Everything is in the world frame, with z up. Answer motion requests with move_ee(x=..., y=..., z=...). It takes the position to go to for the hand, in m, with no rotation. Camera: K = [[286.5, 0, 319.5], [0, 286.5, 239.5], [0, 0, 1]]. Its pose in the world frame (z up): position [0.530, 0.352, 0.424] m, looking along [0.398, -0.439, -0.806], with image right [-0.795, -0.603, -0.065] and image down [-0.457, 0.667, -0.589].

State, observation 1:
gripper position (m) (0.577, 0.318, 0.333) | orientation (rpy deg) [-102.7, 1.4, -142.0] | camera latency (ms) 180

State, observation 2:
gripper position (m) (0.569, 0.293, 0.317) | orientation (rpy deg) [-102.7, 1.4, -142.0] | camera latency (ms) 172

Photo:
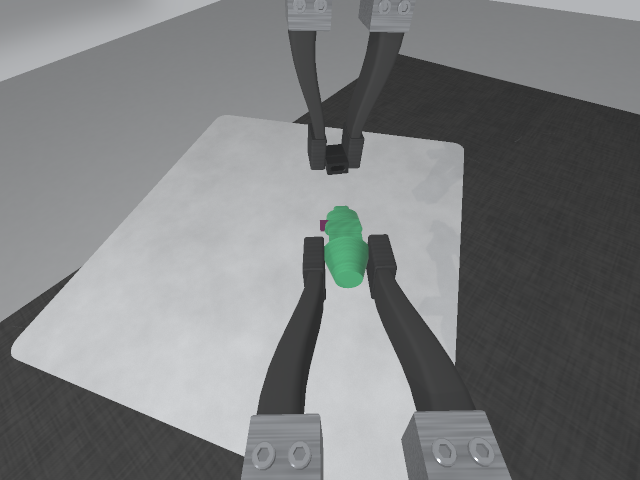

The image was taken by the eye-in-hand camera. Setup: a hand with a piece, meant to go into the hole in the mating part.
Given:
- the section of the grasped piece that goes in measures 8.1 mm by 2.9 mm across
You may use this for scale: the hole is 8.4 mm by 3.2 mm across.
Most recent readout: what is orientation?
[-102.7, 1.4, -142.0]
